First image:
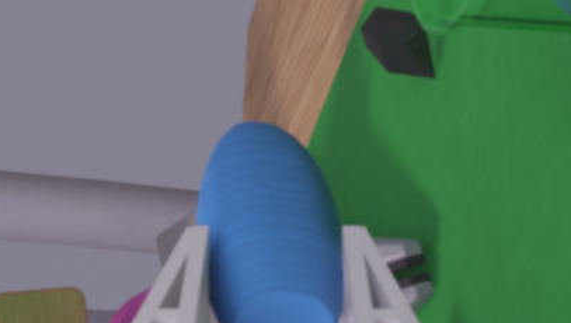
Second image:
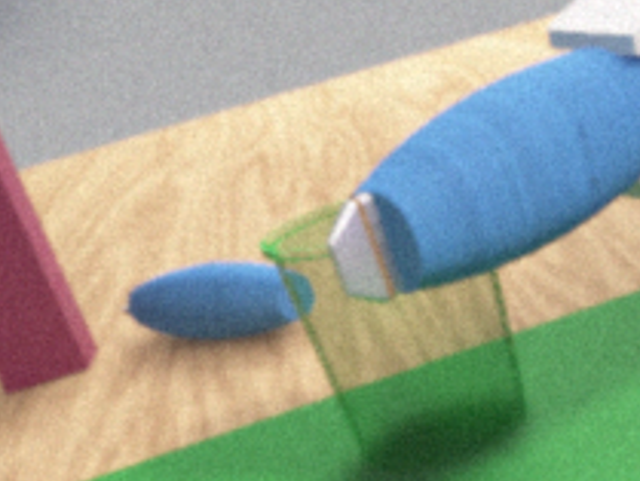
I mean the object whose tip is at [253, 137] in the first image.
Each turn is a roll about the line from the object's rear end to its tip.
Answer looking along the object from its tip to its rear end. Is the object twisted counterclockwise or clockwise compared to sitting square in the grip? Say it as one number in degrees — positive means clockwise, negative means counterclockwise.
-9

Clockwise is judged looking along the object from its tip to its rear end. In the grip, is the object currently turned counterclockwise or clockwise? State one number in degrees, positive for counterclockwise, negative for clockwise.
9

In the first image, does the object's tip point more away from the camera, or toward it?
Away
